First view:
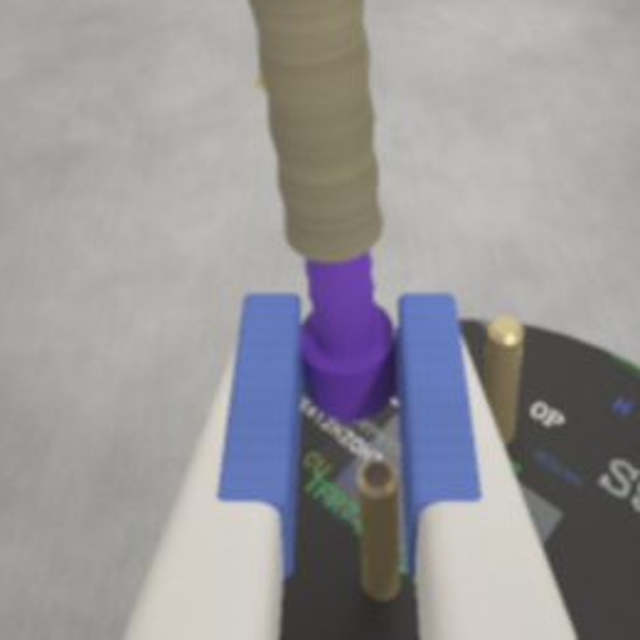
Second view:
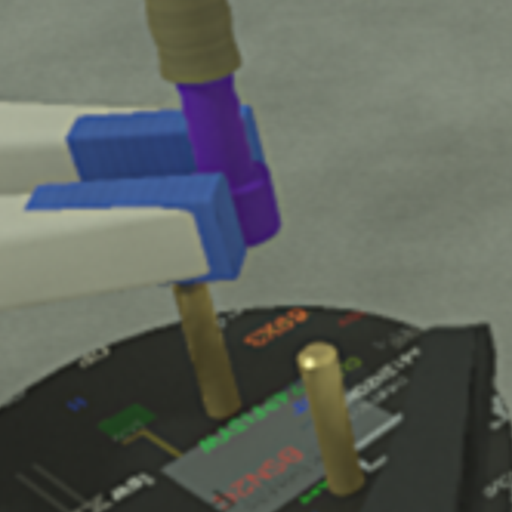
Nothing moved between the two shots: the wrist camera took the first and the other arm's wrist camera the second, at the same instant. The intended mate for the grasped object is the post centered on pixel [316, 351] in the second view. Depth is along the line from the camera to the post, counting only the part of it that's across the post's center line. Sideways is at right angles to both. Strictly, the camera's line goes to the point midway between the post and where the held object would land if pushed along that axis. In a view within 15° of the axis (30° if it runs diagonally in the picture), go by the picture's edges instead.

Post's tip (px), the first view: (505, 326)
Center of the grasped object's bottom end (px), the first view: (352, 381)
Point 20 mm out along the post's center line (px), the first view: (511, 249)
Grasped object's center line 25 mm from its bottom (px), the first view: (339, 275)
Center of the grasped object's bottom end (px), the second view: (241, 231)
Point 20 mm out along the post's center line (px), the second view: (295, 260)
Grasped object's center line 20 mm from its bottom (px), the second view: (219, 140)
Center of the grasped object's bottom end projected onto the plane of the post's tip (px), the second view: (250, 266)
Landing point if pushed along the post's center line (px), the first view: (354, 413)

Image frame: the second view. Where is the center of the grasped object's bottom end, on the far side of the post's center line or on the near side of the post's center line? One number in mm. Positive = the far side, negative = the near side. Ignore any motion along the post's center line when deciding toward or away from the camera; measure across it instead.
33.5

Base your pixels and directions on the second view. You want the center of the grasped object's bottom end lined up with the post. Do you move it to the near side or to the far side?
Near side

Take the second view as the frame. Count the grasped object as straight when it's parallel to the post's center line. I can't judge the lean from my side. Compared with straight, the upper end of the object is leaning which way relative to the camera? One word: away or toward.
away

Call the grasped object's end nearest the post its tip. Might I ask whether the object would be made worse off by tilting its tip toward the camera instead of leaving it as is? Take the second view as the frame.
Yes

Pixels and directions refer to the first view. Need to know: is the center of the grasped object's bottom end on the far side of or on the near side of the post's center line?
Near side

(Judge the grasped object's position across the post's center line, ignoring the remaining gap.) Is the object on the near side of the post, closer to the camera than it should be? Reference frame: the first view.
Yes
